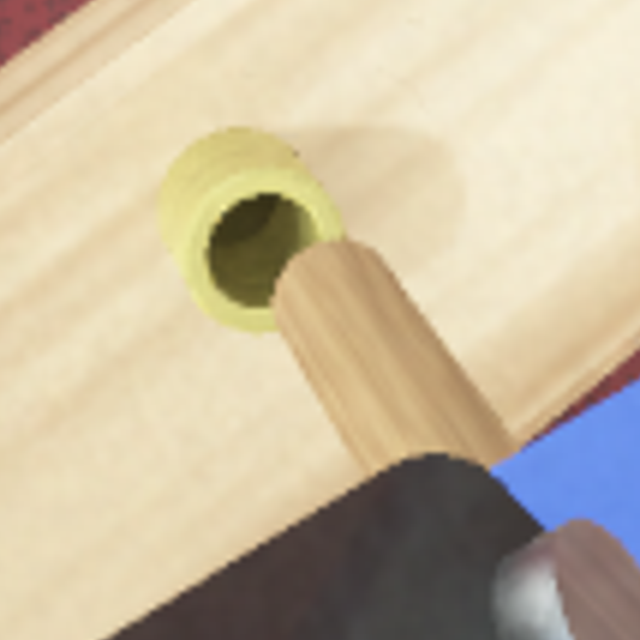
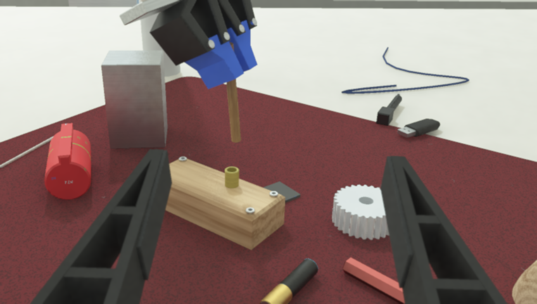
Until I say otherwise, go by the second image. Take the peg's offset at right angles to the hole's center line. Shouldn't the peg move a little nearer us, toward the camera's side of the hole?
Yes
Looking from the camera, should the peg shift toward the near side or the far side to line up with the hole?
Near side
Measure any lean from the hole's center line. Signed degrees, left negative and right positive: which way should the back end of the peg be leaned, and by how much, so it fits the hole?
+5°
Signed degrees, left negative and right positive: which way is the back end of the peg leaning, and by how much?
-5°
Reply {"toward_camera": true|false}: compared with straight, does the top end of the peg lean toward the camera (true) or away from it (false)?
{"toward_camera": true}
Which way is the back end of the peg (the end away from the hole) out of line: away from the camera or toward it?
Toward it
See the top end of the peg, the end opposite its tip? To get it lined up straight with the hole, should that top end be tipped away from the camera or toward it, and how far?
Away from the camera, 4 degrees.
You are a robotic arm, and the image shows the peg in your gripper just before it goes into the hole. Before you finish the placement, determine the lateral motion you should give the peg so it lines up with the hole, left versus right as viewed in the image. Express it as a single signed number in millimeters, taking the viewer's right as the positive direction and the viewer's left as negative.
-2.8 mm
